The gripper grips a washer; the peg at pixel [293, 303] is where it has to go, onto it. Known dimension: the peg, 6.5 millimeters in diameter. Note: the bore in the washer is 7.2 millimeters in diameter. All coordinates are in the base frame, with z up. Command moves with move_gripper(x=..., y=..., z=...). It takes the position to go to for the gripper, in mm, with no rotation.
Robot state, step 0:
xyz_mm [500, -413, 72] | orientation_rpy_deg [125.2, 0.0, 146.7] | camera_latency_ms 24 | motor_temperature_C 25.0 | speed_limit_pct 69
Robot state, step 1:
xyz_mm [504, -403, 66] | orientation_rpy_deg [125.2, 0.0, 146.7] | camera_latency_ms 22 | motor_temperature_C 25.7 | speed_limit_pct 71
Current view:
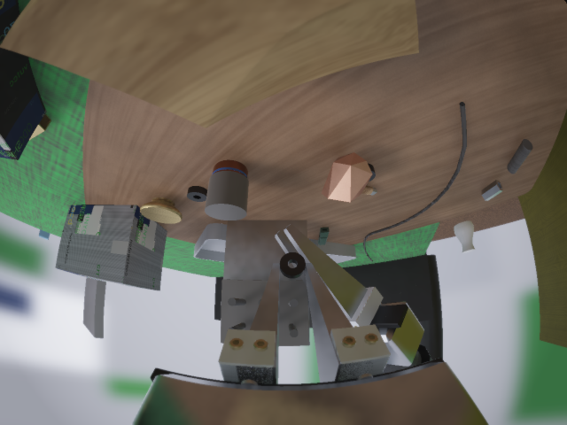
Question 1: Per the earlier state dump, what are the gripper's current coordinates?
[504, -403, 66]
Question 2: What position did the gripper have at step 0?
[500, -413, 72]
